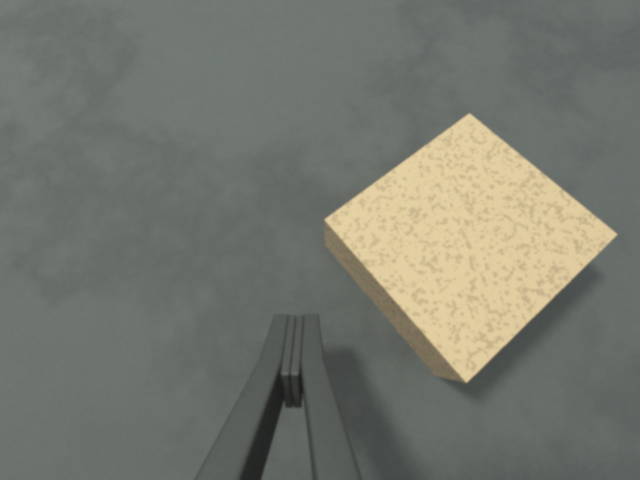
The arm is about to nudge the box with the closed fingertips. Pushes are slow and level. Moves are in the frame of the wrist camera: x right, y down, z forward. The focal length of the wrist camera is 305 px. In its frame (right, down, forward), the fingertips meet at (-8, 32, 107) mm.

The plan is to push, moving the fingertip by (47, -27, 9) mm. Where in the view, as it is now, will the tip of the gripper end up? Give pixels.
(423, 254)

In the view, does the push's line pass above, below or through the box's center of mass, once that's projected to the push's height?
Through it

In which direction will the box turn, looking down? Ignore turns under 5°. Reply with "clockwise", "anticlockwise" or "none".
none

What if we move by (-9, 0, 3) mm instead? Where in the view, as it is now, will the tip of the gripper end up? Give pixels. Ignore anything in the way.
(274, 329)

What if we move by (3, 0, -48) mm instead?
(297, 405)

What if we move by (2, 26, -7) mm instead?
(302, 415)

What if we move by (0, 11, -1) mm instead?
(297, 365)
